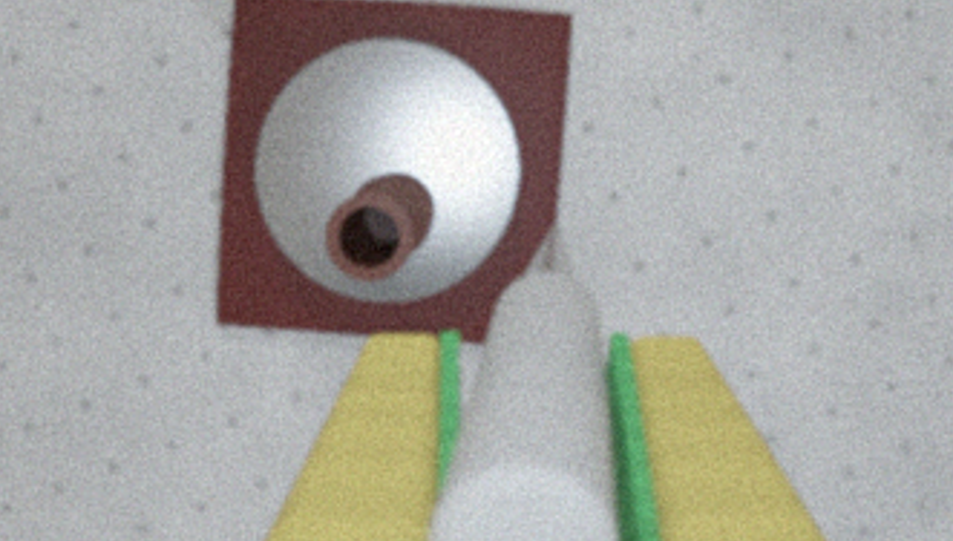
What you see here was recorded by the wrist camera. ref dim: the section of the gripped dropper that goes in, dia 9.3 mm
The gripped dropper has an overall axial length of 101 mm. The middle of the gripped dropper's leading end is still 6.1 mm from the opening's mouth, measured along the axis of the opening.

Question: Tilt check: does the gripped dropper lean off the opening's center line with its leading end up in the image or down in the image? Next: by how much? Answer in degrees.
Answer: 7 deg up

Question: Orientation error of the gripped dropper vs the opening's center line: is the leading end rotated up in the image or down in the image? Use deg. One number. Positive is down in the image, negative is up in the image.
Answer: -7

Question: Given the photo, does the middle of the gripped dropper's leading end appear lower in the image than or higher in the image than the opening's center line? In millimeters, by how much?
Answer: 2 mm higher

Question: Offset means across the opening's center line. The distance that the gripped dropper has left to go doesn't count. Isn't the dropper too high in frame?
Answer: Yes

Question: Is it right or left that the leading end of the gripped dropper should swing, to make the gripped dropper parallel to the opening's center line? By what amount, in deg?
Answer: 7 deg left

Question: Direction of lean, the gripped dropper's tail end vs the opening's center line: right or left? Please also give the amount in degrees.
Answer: 7 deg left

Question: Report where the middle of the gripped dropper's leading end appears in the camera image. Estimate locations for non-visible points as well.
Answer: (556, 230)

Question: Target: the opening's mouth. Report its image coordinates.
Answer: (368, 237)

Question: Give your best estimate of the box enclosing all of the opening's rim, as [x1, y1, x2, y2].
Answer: [337, 206, 400, 268]

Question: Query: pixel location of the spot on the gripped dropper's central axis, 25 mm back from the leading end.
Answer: (553, 267)

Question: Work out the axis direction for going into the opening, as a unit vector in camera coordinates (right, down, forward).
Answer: [0.00, -0.18, 0.98]

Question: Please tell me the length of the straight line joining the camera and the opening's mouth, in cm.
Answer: 16.3 cm

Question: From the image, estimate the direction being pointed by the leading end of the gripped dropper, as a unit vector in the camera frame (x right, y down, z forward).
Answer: [0.11, -0.30, 0.95]

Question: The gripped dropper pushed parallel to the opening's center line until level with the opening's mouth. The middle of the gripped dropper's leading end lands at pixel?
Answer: (553, 227)

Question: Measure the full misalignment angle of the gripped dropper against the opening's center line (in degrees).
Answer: 9
